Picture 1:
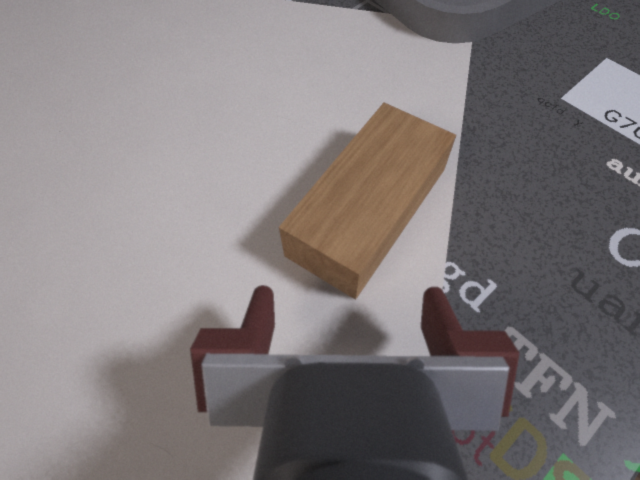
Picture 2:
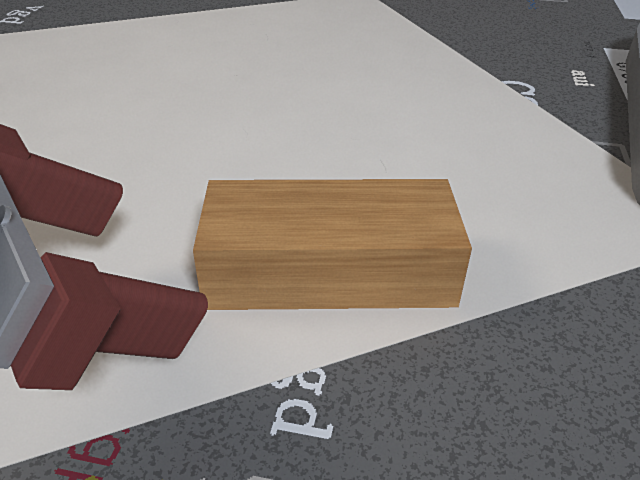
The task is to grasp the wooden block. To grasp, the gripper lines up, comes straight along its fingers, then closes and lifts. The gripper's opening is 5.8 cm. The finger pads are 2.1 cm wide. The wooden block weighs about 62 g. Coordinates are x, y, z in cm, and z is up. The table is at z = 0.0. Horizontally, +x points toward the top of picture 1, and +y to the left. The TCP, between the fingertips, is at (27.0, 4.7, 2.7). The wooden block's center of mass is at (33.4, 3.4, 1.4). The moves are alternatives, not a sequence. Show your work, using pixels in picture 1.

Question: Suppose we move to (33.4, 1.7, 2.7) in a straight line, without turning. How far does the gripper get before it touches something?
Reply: Path of the gripper's tip: (347, 309) to (408, 179)
Height above the table: 2.7 cm to 2.7 cm
After 3.1 cm, a finger hits the wooden block at (308, 244).
Answer: About 3.1 cm

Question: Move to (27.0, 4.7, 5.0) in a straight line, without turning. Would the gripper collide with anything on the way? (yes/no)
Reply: Path of the gripper's tip: (347, 309) to (349, 286)
Height above the table: 2.7 cm to 5.0 cm
Nothing is in the way.
Answer: no

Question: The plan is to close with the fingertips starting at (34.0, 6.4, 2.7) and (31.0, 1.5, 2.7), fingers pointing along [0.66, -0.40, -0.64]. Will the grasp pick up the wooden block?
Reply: Open fingertips: (307, 170) and (419, 223)
Their height above the table: 2.7 cm
Way in: clear.
The fingers overlap it by 1.4 cm from their tips.
Width at the pads: 4.1 cm
Once gripped, the pads press on it head-on.
Weight: about 62 g
Center of mass: (370, 195)
The pads can hold that.
Answer: Yes

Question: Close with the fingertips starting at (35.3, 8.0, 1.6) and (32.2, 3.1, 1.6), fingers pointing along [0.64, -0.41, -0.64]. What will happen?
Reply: Open fingertips: (277, 164) and (377, 215)
Their height above the table: 1.6 cm
Way in: a finger hits the wooden block at (354, 255).
Answer: A finger hits the wooden block on the way in.

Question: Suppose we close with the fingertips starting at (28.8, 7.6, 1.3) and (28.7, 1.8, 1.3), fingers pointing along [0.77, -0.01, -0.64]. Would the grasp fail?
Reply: Open fingertips: (280, 284) and (412, 285)
Their height above the table: 1.3 cm
Way in: clear.
The fingers overlap it by 1.1 cm from their tips.
They meet a corner or a slope.
That's too steep for friction to hold.
Answer: Yes
